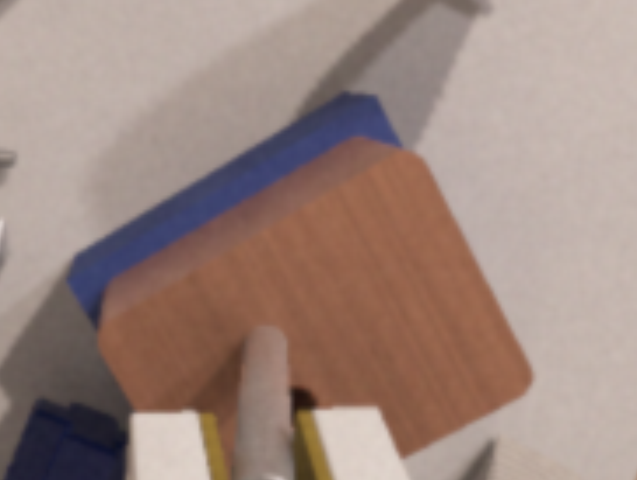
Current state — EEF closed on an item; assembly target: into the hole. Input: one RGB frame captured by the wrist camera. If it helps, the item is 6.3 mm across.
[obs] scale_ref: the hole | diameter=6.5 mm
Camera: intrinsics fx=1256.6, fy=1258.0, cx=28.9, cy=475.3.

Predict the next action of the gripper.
Swing the item's rear end 6° right, pivoting on its tip. Move the item 5.1 mm right and 9.8 mm toward the bottom of the picture. Then slide it straight in.
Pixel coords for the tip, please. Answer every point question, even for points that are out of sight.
[265, 345]
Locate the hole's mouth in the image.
[295, 408]
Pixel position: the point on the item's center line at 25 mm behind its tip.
[264, 383]
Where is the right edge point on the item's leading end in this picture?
[283, 345]
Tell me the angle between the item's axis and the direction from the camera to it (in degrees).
11
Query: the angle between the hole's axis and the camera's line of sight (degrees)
17
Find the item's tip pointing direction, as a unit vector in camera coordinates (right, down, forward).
[0.18, -0.30, 0.94]
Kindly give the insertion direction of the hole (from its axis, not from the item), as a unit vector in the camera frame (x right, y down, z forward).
[0.08, -0.31, 0.95]
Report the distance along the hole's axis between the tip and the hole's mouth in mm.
0.4 mm
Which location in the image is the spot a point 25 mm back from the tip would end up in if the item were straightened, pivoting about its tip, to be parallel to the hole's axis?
[284, 385]
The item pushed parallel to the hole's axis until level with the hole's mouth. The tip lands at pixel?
[265, 344]
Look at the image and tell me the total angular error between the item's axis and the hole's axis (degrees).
6
